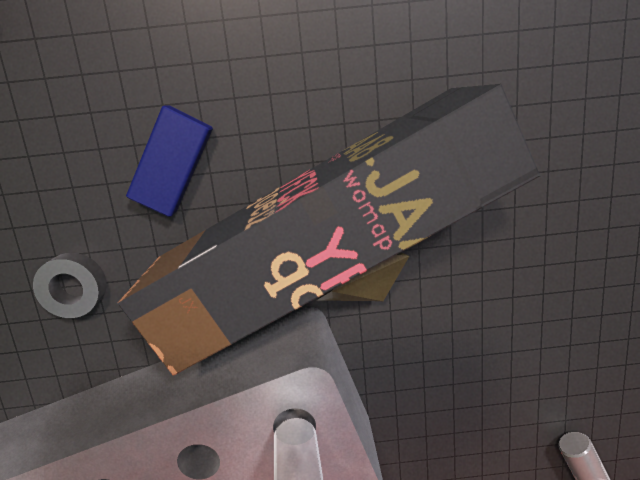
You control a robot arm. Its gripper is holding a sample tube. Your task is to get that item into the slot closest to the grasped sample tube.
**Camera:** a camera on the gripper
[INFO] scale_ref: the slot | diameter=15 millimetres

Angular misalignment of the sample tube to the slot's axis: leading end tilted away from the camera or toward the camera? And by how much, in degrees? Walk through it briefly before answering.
If it were straight, the sample tube would be seen about 39° from end-on
It's seen about 35° from end-on
Its back end leans 39 - 35 = 4° toward the camera, so its leading end points away from the camera
Final answer: Away, 4°

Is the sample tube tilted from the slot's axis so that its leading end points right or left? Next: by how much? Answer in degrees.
Left, 3°
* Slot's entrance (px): [294, 427]
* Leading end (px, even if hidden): [295, 435]
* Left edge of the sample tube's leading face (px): [275, 436]
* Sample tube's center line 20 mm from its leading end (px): [298, 476]
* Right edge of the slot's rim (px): [316, 426]
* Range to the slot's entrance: 17.4 cm
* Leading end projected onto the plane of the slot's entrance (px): [295, 427]
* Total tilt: 5°
